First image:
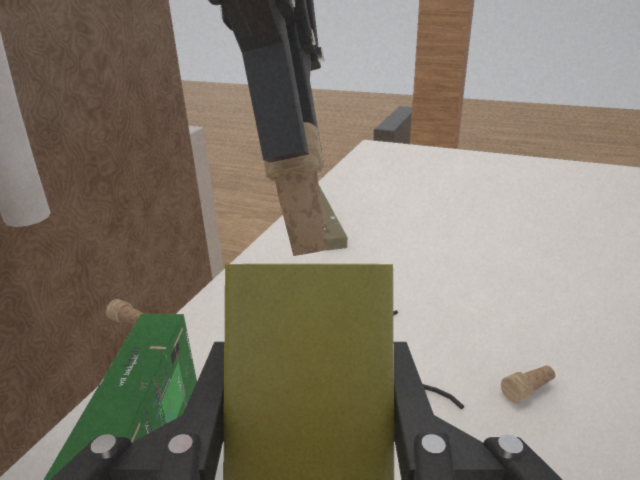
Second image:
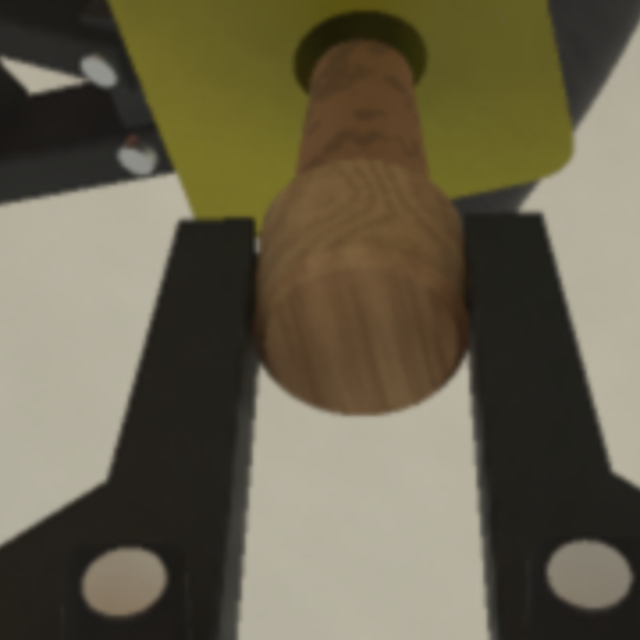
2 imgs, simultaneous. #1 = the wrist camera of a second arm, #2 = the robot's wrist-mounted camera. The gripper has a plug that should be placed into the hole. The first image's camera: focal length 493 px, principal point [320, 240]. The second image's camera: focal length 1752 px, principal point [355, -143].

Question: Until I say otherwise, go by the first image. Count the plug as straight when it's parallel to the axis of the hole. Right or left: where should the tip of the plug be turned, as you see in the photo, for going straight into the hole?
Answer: left
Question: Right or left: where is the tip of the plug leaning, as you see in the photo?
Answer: right
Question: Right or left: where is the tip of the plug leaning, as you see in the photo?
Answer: right
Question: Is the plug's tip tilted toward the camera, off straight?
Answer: No.
